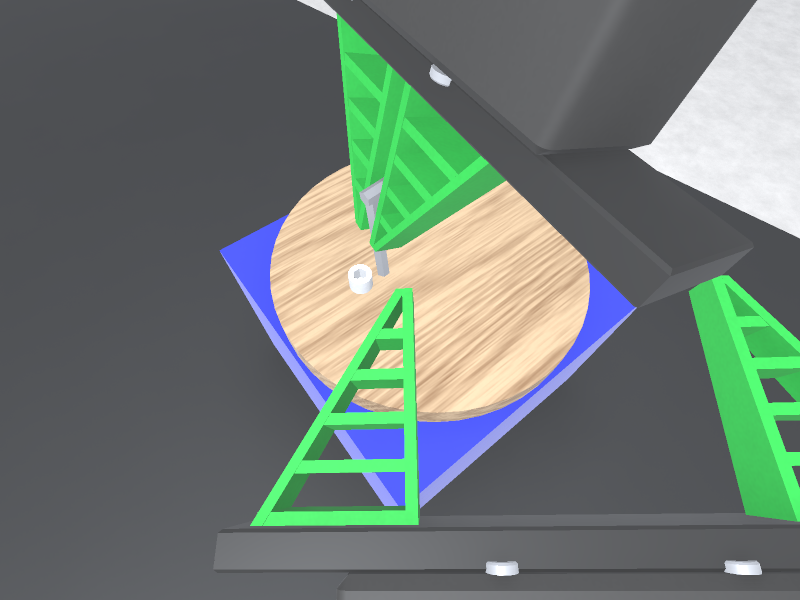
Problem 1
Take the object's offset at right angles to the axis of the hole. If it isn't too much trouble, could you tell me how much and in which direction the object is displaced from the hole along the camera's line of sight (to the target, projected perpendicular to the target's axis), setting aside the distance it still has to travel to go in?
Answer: 3.4 mm toward the camera

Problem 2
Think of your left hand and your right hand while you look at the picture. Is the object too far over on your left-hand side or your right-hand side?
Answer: It's too far over on the right-hand side.

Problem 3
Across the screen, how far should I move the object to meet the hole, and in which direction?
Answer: 7.0 mm to the left

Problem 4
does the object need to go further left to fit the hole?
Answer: yes

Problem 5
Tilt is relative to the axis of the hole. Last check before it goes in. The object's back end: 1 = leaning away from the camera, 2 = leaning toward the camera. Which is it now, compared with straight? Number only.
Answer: 1

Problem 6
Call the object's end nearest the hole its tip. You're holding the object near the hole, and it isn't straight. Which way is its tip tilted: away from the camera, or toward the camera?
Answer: toward

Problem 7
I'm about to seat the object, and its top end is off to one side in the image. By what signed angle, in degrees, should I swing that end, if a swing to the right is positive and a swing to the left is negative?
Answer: 4°
